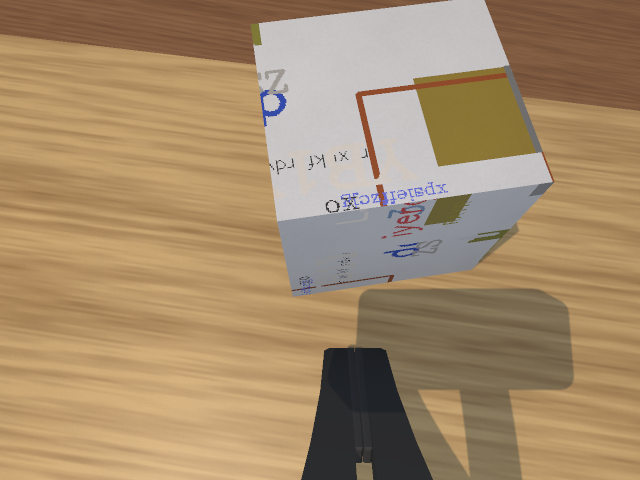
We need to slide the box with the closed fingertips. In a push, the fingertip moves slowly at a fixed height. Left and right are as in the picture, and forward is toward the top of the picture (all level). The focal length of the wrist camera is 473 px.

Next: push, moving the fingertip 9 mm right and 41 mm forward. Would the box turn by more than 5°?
No
